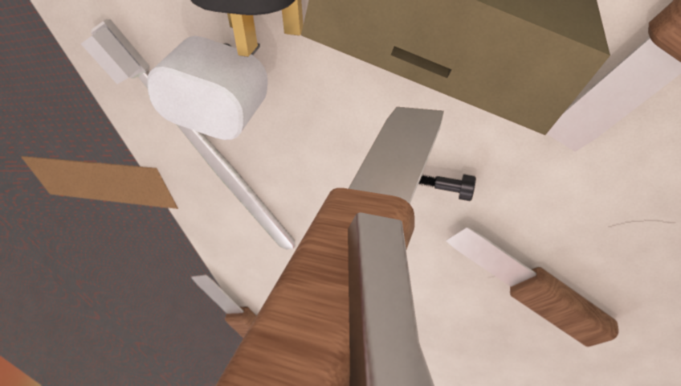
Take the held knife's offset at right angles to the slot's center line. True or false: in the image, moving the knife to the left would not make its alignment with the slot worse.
True

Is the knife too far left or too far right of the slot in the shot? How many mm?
Right, 3.6 mm

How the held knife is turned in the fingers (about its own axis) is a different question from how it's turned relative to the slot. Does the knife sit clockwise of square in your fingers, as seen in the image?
No

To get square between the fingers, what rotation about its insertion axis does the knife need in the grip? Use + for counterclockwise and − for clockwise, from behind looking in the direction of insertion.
-27°

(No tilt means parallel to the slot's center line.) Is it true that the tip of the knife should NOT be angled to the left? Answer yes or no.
no

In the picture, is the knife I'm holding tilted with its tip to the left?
No

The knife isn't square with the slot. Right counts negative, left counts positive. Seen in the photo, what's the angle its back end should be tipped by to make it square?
-6°

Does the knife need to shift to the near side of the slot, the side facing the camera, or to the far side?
near

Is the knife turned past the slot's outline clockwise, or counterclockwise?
counterclockwise

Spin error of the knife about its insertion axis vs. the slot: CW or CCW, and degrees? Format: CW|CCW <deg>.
CCW 24

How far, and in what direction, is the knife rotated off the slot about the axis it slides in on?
24 degrees counterclockwise
